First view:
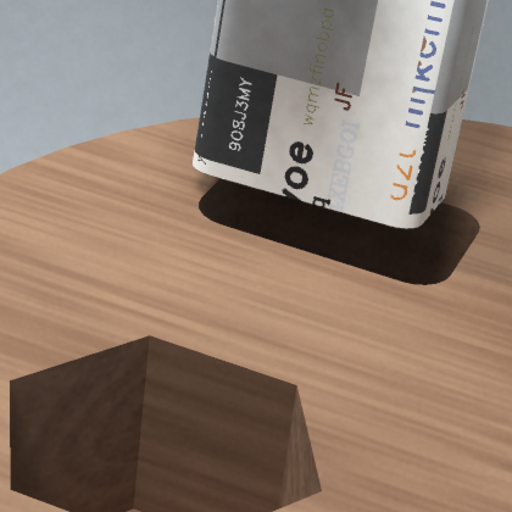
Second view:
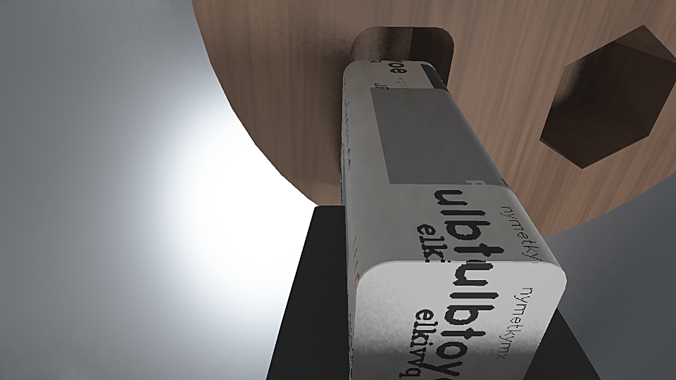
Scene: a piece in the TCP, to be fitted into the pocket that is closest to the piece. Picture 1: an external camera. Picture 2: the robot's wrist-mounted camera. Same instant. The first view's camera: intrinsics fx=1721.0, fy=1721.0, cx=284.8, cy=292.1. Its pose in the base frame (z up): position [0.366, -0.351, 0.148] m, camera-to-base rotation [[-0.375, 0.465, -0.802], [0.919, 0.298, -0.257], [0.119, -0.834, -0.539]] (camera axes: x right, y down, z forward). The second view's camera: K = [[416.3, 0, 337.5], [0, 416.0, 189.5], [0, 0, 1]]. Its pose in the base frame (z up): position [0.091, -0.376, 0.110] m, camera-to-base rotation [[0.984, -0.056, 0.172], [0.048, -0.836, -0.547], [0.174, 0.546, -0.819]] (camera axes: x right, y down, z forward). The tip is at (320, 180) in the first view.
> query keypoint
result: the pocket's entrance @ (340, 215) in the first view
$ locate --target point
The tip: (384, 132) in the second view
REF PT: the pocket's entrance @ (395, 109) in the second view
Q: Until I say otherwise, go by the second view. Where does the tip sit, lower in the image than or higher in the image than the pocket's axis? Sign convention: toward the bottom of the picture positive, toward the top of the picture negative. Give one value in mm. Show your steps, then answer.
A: Tip at (384, 132), pocket at (395, 109)
Gap along the axis ≈ 3.3 mm
Pushed straight in, it lands at (381, 127)
Its miss has a component of 17.3 px toward the bottom of the picture
Scale that way ≈ 3.3 px/mm
Offset = 17.3 / 3.3 = 5.2 mm
=> 5.2
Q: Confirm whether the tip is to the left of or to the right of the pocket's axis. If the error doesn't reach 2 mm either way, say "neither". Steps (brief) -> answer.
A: Tip at (384, 132), pocket at (395, 109)
Gap along the axis ≈ 3.3 mm
Pushed straight in, it lands at (381, 127)
Its miss has a component of 12.9 px left
Scale that way ≈ 3.44 px/mm
Offset = 12.9 / 3.44 = 3.8 mm
=> left
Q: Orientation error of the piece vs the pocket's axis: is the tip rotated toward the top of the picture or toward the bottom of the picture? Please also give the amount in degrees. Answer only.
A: 0°
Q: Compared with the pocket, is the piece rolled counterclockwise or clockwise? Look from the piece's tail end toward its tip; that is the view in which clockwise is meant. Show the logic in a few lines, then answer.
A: Across its tip, its midline runs from (341, 131) to (427, 132)
Matched to the pocket, that would run from (341, 130) to (427, 133)
So it's rolled about 2° counterclockwise
=> counterclockwise
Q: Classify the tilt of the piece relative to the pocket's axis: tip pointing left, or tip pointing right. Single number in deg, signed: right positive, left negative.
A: 9
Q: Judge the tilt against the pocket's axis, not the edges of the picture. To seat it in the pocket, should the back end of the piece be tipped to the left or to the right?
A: right
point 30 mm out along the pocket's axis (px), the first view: (366, 50)
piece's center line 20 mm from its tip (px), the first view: (341, 66)
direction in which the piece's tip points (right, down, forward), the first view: [-0.17, 0.90, 0.40]
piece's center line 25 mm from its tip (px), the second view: (395, 180)
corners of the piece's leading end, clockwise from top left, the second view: (343, 59), (438, 61), (418, 191), (340, 190)
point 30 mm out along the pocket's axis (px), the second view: (435, 161)
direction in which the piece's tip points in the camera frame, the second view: [-0.01, -0.56, 0.83]
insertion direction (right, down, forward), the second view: [-0.17, -0.55, 0.82]
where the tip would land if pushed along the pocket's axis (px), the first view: (317, 197)
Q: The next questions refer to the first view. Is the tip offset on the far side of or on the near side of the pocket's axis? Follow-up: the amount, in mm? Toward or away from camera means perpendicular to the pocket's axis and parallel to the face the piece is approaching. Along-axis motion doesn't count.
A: far side, 4.9 mm
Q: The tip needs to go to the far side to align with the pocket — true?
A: no
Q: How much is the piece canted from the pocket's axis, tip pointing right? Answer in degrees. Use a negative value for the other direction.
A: -2
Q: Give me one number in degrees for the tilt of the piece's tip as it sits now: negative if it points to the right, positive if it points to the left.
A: +2°
